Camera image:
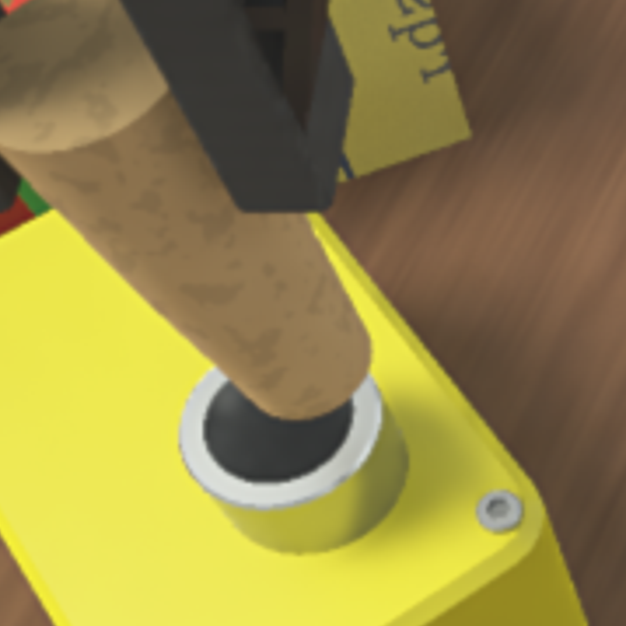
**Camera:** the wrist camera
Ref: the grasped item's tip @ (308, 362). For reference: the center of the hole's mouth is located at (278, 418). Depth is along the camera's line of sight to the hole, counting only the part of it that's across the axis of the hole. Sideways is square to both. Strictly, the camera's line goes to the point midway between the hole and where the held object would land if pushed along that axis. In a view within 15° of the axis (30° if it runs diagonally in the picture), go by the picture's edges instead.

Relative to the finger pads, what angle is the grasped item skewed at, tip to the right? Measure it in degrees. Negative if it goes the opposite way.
6

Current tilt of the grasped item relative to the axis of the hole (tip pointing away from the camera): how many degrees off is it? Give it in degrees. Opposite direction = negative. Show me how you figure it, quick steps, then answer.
Tip at (308, 362)
30 mm back along its center line: (142, 146)
If it were straight, that would be at (179, 145)
The difference has a component of 17.3 px further from the camera
At about 9.68 px/mm, that's 17.3 / 9.68 = 1.8 mm
Its rear end leans asin(1.8 / 30) = 3° that way, so its tip points nearer to the camera
Final answer: -3

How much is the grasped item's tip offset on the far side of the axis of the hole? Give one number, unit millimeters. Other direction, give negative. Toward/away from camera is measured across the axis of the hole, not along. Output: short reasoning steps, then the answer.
Tip at (308, 362), hole at (278, 418)
Gap along the axis ≈ 13.6 mm
Pushed straight in, it lands at (351, 432)
Its miss has a component of 47.0 px nearer to the camera
Scale that way ≈ 7.63 px/mm
Offset = 47.0 / 7.63 = 6.2 mm
Final answer: -6.2

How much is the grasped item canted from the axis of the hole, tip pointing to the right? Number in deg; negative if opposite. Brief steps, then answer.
Tip at (308, 362)
30 mm back along its center line: (142, 146)
If it were straight, that would be at (179, 145)
The difference has a component of 31.5 px to the left
At about 13.02 px/mm, that's 31.5 / 13.02 = 2.4 mm
Its rear end leans asin(2.4 / 30) = 5° that way, so its tip points to the right
Final answer: 5

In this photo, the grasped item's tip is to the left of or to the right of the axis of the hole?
right

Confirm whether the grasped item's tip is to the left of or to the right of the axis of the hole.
right

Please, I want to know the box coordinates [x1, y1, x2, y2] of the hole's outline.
[203, 355, 353, 484]

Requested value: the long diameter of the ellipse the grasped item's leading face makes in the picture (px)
135

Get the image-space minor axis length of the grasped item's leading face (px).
103

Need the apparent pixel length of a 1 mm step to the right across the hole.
9.3

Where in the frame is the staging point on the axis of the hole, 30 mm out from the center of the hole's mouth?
(156, 240)
